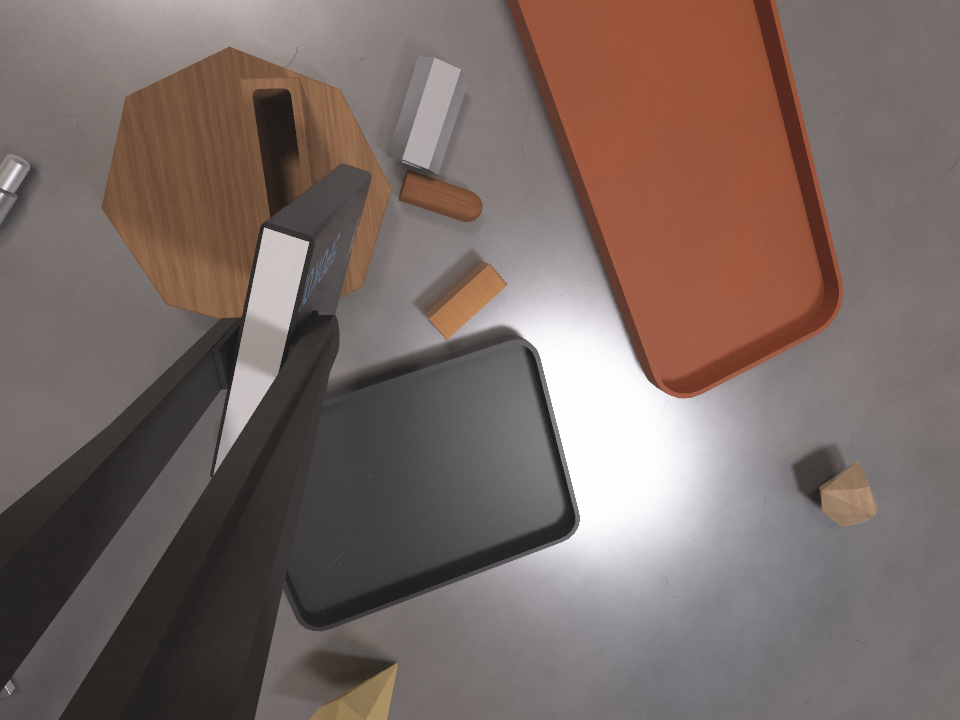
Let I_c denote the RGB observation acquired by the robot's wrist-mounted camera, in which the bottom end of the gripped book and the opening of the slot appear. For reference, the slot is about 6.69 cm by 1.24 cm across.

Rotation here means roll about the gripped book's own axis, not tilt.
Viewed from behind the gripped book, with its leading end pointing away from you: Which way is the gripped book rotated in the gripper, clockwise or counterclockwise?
clockwise
